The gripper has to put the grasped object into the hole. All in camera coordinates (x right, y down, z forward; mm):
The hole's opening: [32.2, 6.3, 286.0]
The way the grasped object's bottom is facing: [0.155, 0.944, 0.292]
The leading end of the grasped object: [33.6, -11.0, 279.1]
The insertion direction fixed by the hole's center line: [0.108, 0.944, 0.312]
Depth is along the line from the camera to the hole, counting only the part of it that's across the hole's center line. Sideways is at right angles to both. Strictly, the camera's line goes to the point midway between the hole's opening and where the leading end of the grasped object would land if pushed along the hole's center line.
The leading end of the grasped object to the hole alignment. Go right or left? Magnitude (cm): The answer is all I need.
left, 0.34 cm
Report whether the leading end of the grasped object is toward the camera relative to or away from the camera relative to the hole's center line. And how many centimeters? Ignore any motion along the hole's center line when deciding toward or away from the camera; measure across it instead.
toward, 0.08 cm
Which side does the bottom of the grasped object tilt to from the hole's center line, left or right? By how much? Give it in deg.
right, 3 degrees
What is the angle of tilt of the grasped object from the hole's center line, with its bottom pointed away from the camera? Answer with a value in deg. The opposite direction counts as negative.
-1
